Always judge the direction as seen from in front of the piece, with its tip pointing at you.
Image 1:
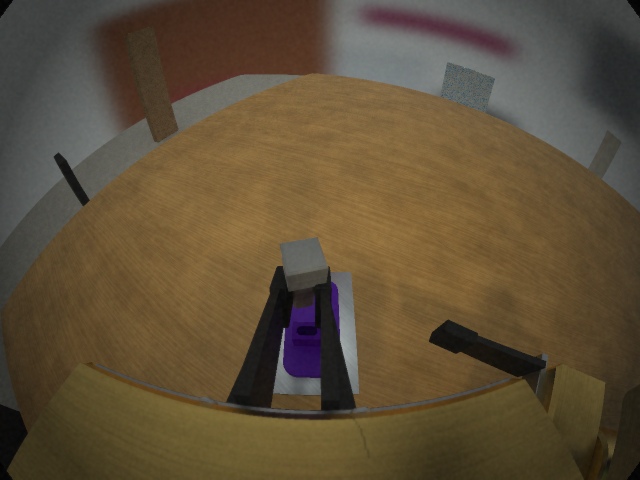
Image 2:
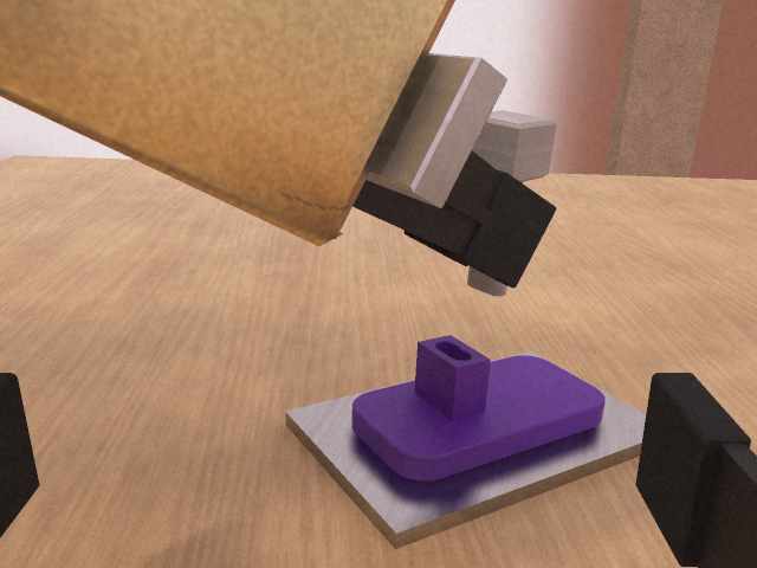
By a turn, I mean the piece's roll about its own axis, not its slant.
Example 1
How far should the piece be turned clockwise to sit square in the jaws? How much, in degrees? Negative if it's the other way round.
-15
